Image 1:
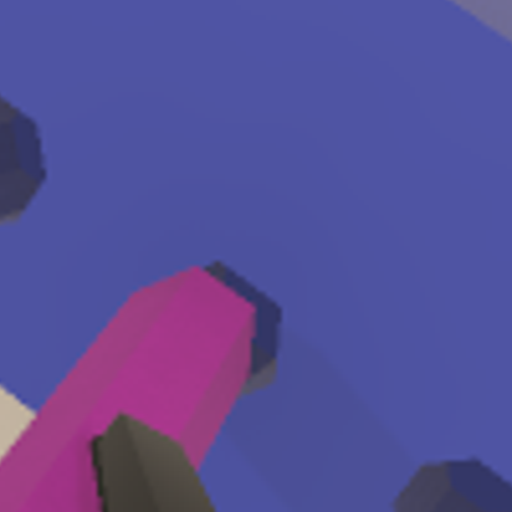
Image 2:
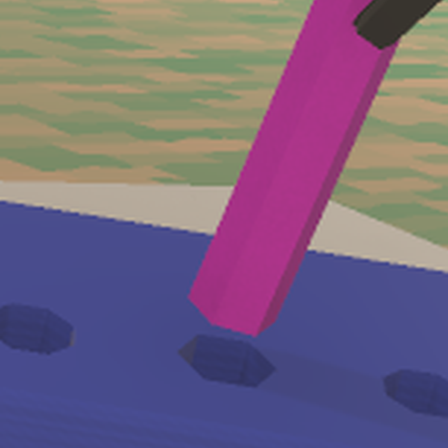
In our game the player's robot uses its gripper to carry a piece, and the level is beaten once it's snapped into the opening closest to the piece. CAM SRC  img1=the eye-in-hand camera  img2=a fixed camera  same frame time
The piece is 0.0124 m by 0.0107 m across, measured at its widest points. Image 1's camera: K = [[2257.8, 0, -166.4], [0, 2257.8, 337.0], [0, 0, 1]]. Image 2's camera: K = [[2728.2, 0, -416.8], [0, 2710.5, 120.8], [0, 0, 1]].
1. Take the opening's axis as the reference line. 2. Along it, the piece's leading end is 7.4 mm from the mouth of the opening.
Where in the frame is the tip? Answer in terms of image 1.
[191, 333]
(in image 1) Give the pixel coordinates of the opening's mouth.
[212, 336]
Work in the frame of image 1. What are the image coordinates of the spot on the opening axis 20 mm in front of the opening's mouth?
[149, 377]
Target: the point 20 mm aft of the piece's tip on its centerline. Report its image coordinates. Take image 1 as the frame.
[147, 398]
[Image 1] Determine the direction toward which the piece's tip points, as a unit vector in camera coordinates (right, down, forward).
[0.32, -0.27, 0.91]
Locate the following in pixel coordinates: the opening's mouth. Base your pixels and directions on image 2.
[226, 360]
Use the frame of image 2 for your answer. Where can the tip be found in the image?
[231, 309]
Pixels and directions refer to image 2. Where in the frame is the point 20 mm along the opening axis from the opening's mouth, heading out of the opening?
[258, 236]
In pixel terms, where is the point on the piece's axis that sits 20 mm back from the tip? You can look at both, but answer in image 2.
[283, 189]
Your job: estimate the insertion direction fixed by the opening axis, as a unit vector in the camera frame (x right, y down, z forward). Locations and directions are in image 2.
[-0.10, 0.88, 0.46]
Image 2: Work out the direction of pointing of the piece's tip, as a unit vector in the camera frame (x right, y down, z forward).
[-0.23, 0.84, 0.48]
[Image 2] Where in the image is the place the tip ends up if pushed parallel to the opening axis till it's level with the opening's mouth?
[219, 354]
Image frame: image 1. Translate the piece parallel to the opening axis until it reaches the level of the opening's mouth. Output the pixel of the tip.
[213, 319]
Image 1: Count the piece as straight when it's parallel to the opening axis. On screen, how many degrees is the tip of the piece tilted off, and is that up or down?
5.2°, up
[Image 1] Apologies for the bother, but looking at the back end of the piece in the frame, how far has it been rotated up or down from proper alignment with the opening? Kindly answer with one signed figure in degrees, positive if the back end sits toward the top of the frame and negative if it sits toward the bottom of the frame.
-5.2°
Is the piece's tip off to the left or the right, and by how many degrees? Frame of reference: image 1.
The left, 5.9°
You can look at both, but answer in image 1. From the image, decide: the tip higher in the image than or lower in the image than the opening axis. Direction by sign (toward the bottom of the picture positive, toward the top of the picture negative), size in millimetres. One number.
-1.6
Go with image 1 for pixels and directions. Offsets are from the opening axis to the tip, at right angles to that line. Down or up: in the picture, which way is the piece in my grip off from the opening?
up
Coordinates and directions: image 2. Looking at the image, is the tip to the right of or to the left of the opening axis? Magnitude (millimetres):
1.1 mm left
